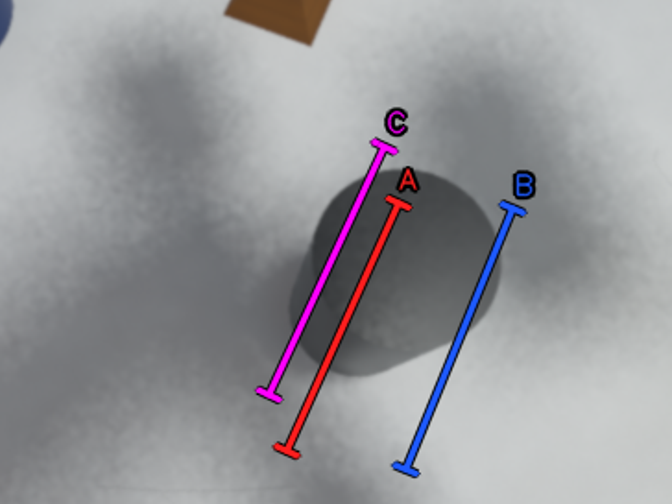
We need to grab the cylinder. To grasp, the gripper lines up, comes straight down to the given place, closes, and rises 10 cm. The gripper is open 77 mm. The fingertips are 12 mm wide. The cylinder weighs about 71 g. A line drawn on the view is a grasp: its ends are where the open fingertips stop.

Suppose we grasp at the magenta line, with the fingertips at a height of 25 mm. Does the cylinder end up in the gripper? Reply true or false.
true
